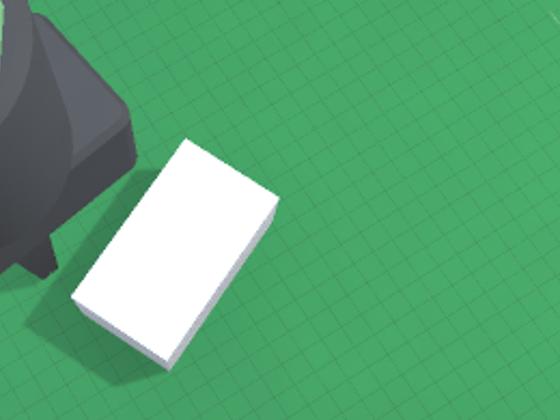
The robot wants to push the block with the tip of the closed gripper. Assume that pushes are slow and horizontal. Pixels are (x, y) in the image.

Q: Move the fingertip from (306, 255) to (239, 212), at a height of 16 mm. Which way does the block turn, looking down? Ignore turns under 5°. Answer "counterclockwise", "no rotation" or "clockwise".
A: counterclockwise
